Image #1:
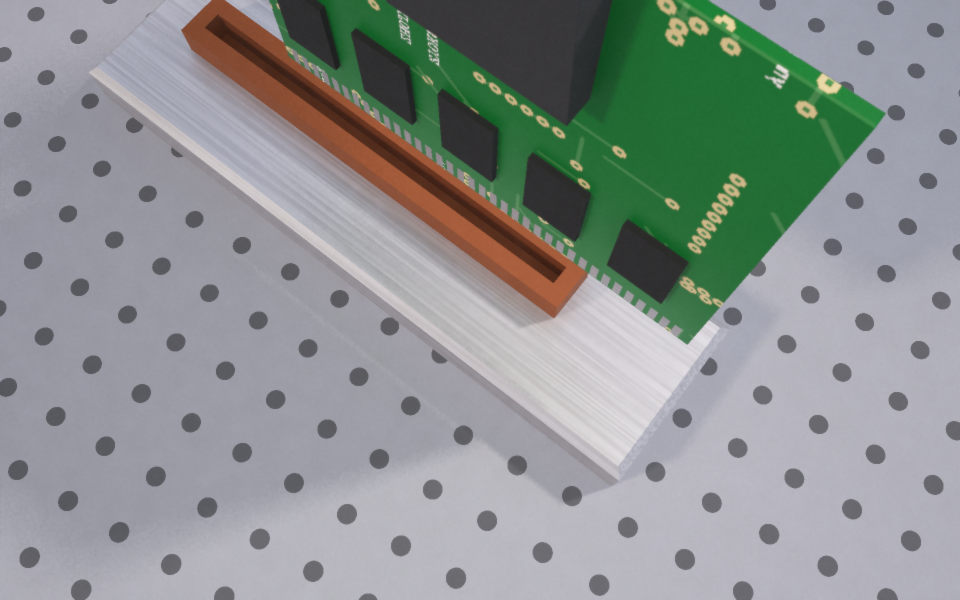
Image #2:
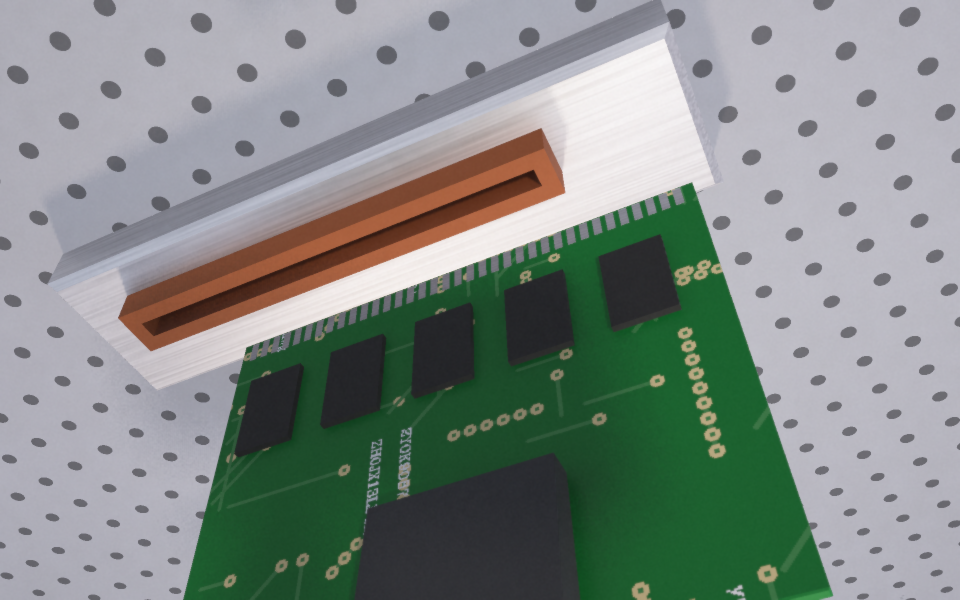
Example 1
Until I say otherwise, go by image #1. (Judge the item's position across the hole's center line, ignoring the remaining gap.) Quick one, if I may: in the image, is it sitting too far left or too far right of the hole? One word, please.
right
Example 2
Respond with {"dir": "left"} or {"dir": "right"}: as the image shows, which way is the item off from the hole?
{"dir": "right"}
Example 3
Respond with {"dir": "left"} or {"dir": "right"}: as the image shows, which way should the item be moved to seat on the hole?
{"dir": "left"}
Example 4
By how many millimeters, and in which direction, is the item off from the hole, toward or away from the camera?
17.4 mm toward the camera
